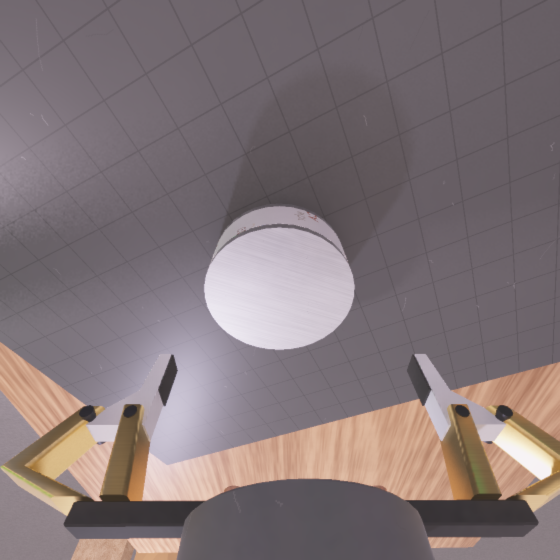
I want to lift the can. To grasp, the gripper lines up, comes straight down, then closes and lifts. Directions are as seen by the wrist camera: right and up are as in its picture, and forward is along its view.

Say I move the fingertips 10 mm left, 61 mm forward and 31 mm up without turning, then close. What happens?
It's held firmly, and lifts cleanly.

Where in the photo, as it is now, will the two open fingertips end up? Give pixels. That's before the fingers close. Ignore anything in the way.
(193, 288) and (353, 289)

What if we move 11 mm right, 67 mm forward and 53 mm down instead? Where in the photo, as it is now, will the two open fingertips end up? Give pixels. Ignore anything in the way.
(227, 414) and (383, 414)

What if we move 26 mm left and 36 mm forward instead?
(151, 344) and (335, 344)

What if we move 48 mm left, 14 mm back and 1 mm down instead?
(43, 374) and (303, 374)

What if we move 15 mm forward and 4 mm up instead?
(186, 345) and (396, 345)

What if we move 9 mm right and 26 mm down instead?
(195, 420) and (428, 420)

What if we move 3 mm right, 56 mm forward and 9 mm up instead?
(211, 324) and (376, 324)

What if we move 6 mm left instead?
(162, 362) and (396, 362)
